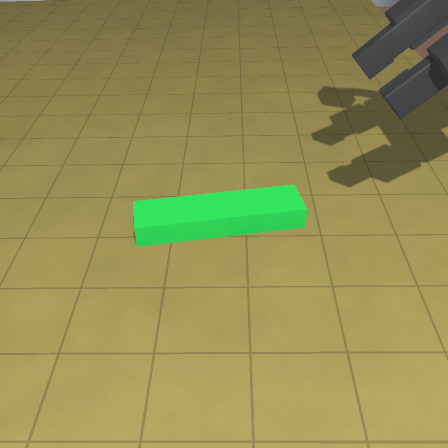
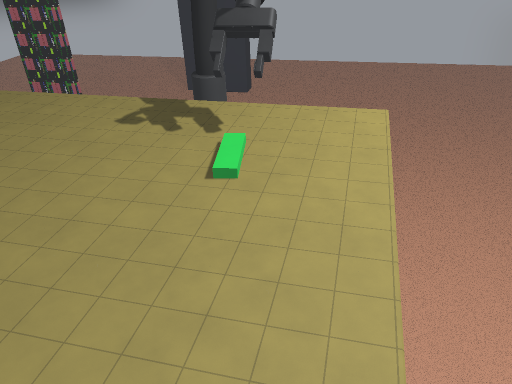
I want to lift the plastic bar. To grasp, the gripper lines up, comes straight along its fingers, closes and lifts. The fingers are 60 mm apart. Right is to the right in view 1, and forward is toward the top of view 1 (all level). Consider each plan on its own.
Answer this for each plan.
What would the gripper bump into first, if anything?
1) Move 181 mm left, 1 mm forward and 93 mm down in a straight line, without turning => The plastic bar
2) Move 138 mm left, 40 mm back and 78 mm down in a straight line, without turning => Nothing
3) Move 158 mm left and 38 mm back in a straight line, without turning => Nothing
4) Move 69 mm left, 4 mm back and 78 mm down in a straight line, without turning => Nothing
